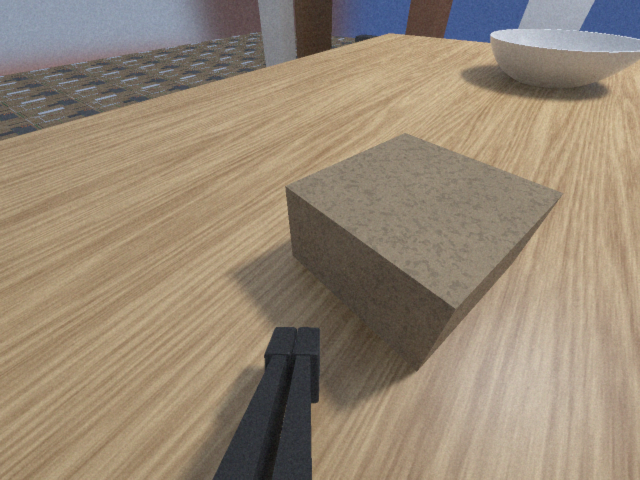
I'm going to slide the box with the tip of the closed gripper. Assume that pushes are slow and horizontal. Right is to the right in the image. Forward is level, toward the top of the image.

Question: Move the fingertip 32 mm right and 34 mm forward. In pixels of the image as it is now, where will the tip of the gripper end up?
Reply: [368, 276]

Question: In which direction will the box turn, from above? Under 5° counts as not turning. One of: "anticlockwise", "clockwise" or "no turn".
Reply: no turn

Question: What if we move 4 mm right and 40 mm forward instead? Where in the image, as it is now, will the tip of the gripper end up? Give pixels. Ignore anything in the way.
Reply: [311, 267]
